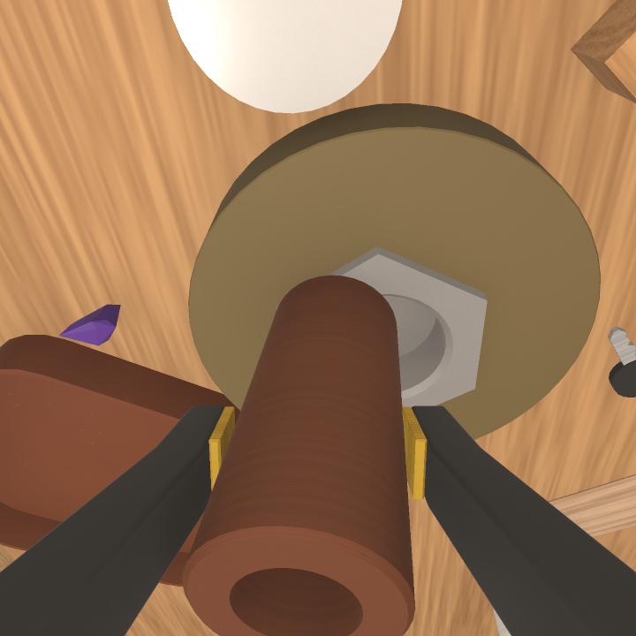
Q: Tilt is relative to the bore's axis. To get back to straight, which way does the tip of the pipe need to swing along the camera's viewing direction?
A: Toward the camera

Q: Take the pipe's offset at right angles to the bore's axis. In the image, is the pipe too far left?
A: Yes

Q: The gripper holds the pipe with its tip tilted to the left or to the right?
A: The tip is tilted to the right.

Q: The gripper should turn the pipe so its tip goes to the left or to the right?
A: So the tip goes to the left.

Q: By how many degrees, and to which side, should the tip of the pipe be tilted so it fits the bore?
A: 4° to the left

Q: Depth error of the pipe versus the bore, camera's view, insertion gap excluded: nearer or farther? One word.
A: nearer
